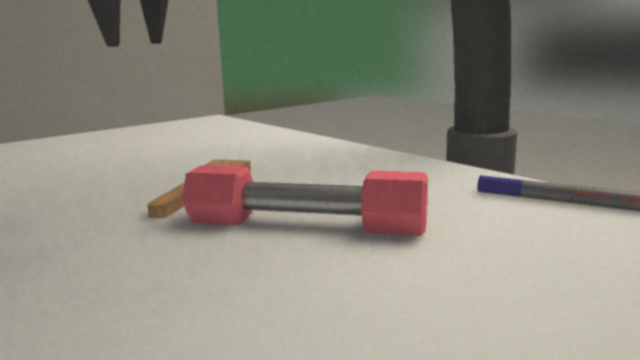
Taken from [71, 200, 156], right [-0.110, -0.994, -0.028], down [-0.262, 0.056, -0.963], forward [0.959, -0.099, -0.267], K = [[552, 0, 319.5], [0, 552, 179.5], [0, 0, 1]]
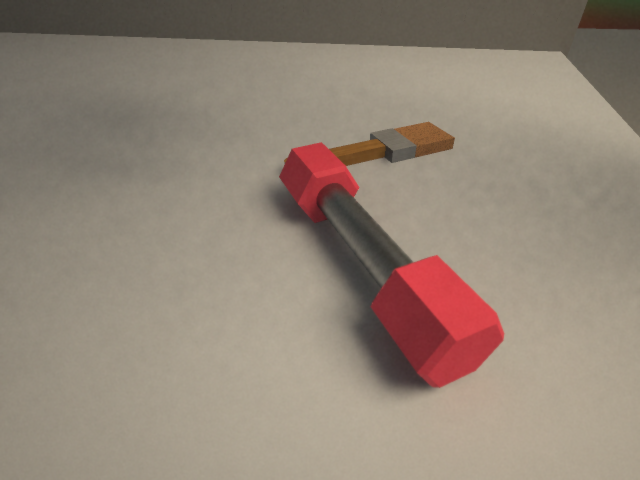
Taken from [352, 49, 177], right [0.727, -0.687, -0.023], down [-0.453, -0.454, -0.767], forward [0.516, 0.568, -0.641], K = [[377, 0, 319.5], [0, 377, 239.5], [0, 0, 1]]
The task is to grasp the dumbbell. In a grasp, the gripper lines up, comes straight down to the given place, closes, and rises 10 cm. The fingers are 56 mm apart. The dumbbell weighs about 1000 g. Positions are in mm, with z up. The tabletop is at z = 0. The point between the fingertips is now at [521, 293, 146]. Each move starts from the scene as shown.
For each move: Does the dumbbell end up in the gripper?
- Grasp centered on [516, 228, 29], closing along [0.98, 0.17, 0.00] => No
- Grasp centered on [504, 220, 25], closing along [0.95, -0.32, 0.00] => No
